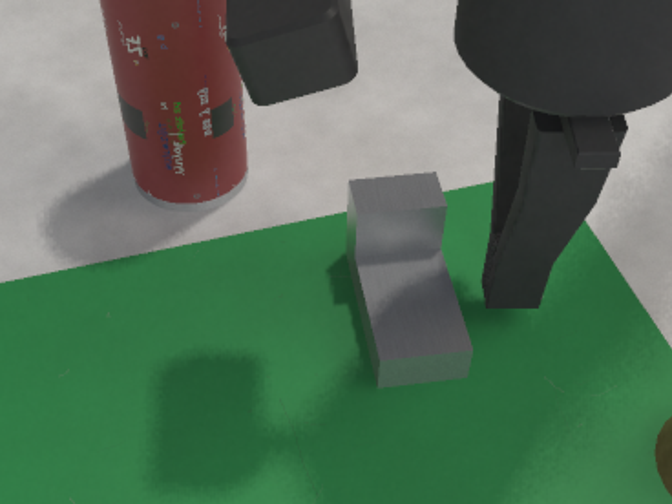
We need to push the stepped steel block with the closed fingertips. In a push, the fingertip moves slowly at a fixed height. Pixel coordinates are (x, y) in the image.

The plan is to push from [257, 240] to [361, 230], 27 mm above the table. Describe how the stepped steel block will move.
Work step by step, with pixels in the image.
In the image, it goes mostly right.
The center of mass is at [402, 275]. Projected to the push's height, it's at [404, 253].
The push's line passes above the center of mass.
Pushing right, above the center of mass, turns it clockwise.
Answer: It slides, and turns clockwise by about 15° (seen from above).
